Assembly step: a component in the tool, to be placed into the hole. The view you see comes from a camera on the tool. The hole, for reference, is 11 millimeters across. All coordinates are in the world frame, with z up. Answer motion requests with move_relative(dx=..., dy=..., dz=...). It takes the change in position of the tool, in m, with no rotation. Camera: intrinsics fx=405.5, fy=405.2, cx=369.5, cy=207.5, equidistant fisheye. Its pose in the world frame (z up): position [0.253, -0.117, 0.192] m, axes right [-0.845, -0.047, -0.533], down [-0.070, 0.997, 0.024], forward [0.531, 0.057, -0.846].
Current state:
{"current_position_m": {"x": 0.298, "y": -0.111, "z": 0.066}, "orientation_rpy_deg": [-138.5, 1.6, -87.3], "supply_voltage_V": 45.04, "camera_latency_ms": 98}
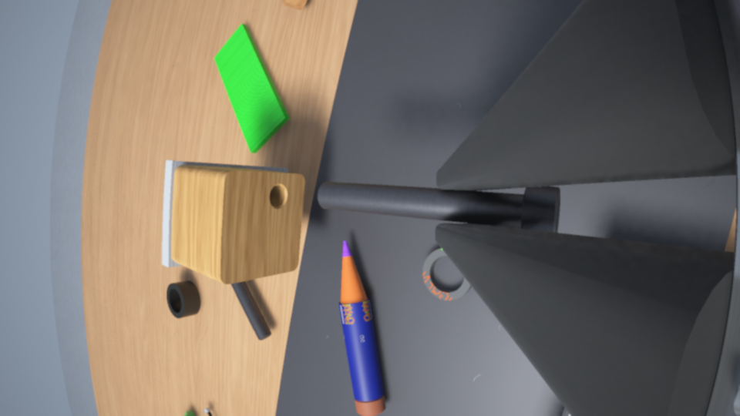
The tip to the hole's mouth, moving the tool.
move_relative(dx=0.045, dy=0.003, dz=-0.020)
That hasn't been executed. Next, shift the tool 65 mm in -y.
move_relative(dx=0.000, dy=-0.065, dz=0.000)
